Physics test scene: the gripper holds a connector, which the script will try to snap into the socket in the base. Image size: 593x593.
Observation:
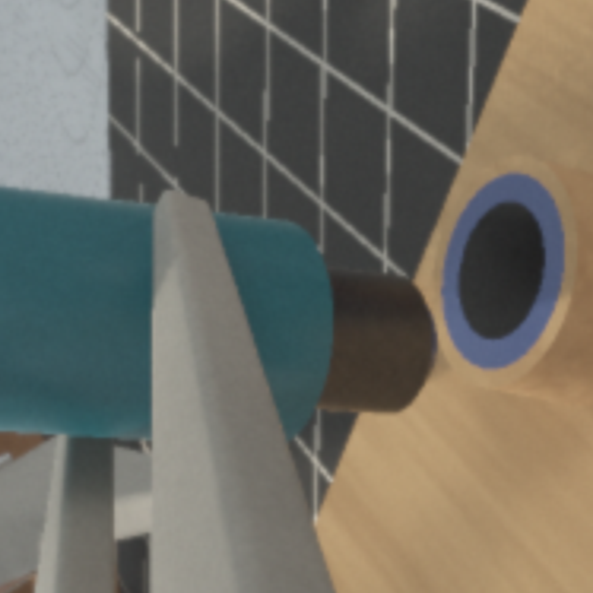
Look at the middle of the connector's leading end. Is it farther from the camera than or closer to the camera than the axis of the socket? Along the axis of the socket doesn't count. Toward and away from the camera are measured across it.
farther

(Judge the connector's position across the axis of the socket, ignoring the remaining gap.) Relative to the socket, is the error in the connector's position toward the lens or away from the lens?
Away from the lens

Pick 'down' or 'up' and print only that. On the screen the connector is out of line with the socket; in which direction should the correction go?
up

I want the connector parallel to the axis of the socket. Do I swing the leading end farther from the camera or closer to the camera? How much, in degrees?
closer, 1°

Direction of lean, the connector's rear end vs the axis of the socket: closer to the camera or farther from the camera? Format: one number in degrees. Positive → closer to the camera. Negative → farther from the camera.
1

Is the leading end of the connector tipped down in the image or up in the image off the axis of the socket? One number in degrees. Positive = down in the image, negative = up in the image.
-5

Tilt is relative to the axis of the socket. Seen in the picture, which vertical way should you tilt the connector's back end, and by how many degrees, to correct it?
Up, 5°
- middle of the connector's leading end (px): [409, 345]
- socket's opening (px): [500, 270]
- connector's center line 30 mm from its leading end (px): [105, 316]
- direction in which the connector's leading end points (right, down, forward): [0.90, 0.15, 0.41]
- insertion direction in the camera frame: [0.89, 0.24, 0.39]
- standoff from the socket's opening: 7 mm
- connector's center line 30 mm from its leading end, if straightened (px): [108, 283]
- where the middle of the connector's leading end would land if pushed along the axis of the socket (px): [474, 358]
